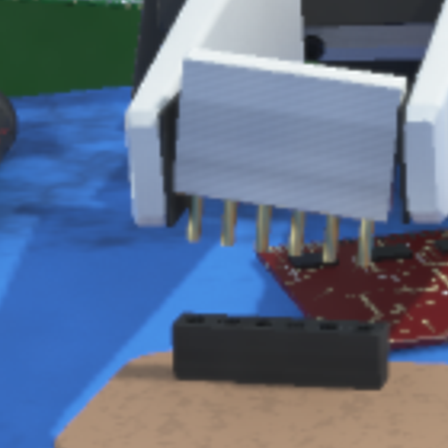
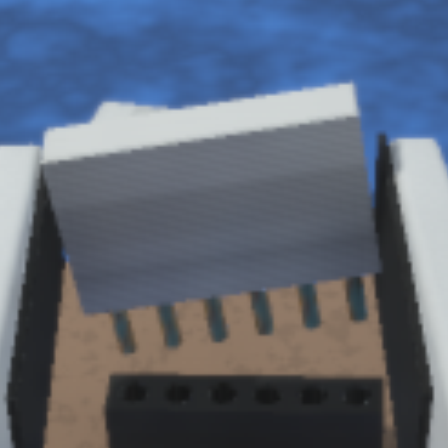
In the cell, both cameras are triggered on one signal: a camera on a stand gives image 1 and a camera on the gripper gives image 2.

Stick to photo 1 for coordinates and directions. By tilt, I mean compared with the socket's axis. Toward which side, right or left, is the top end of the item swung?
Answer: right

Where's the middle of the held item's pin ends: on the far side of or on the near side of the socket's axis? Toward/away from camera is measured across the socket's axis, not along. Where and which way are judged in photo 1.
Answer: far side

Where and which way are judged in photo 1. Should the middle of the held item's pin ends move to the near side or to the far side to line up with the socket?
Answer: near side

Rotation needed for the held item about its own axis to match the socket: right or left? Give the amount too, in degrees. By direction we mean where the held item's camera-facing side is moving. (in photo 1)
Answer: 4.6° left
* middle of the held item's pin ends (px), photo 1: [278, 252]
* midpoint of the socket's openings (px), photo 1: [279, 323]
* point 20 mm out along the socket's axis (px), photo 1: [274, 191]
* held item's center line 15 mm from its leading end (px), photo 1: [287, 152]
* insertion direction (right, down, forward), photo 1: [0.02, 0.91, 0.41]
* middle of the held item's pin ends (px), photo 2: [242, 333]
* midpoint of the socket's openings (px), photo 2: [244, 393]
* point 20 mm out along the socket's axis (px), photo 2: [238, 253]
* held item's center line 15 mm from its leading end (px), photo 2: [219, 223]
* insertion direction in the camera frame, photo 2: [0.06, 0.84, 0.55]
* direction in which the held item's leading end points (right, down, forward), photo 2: [0.19, 0.82, 0.54]
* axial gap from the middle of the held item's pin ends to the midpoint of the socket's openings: 10.5 mm
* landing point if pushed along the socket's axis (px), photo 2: [245, 403]
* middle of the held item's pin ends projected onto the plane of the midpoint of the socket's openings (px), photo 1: [280, 320]
